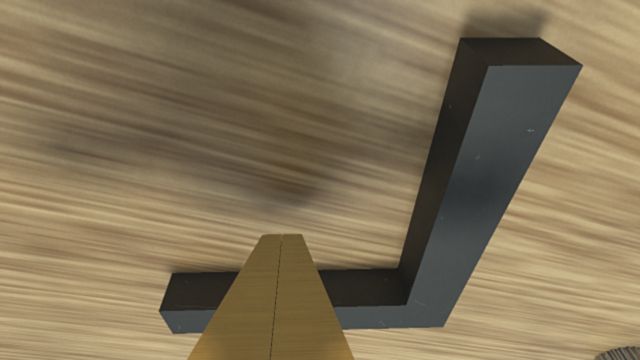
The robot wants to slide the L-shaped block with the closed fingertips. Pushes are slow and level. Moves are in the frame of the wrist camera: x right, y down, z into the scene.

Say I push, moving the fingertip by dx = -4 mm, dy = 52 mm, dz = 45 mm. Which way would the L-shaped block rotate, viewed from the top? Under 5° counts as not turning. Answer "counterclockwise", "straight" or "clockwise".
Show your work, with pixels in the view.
The push goes from (282, 237) to (285, 333).
In the view, it goes mostly down.
The center of mass is at (365, 263). Projected to the push's height, it's at (366, 268).
The push's line passes left of the center of mass.
Pushing down, left of the center of mass, turns it counterclockwise.
Answer: counterclockwise

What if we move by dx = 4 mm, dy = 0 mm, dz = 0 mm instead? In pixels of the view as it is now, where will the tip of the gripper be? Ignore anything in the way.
(295, 237)

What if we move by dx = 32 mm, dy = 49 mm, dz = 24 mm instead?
(369, 348)
